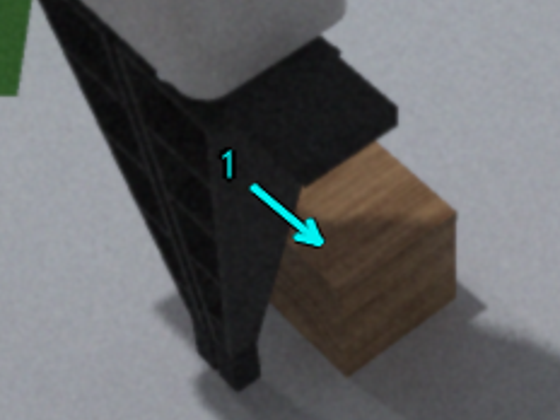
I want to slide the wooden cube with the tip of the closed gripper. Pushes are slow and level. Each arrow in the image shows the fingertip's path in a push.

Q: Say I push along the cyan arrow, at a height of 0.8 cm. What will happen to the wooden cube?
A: It slides along with almost no turn.
